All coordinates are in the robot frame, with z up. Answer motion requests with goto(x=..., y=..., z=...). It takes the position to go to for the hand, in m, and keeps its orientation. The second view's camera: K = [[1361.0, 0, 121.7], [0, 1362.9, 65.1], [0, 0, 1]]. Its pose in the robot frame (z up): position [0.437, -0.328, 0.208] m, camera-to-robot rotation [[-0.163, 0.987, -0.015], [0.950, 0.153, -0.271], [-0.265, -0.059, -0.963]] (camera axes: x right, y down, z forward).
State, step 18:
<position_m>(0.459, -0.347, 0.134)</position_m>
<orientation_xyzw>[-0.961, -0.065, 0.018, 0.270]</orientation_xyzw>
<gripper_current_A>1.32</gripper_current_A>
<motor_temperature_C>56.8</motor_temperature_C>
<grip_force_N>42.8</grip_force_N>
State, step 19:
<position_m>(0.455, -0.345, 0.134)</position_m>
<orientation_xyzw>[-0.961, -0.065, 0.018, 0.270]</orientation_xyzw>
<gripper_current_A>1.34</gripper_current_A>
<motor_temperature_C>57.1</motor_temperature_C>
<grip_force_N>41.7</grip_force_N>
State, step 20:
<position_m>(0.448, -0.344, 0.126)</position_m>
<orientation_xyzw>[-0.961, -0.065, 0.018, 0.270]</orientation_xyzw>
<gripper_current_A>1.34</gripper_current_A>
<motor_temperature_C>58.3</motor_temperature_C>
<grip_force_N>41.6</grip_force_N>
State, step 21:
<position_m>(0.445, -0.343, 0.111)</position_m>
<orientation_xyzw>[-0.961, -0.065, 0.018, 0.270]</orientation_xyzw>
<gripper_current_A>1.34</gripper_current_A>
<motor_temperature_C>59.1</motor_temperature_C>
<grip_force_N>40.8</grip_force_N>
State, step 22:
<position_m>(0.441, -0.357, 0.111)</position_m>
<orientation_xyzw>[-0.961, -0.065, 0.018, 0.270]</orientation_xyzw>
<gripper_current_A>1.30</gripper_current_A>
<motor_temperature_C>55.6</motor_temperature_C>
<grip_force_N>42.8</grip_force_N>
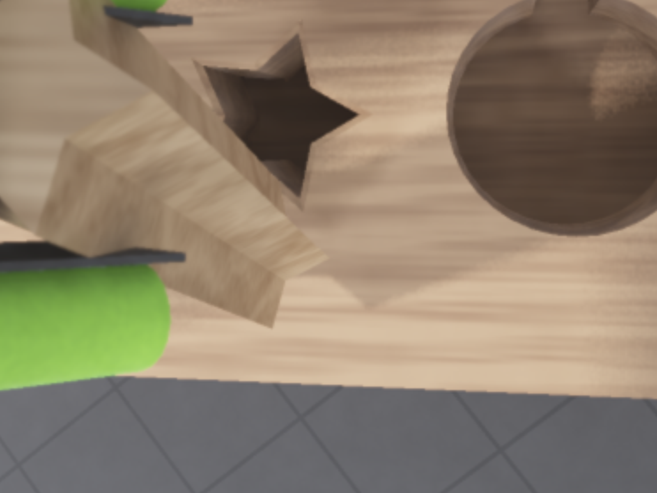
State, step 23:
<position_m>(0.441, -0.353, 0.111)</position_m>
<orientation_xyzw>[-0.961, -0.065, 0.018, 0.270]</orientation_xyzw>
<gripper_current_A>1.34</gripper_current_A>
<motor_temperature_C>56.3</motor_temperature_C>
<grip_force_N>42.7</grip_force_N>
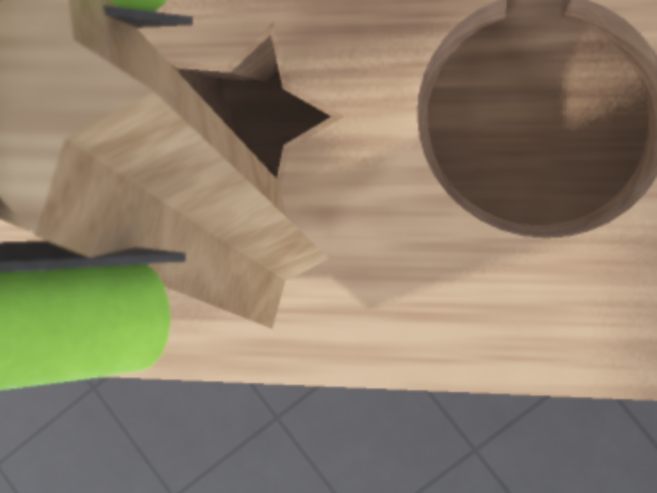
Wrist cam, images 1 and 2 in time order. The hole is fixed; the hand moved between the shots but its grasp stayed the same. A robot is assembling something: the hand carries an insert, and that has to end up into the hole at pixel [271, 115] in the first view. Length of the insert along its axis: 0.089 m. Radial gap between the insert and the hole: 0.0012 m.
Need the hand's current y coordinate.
-0.353

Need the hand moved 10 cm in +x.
goto(x=0.541, y=-0.353, z=0.111)
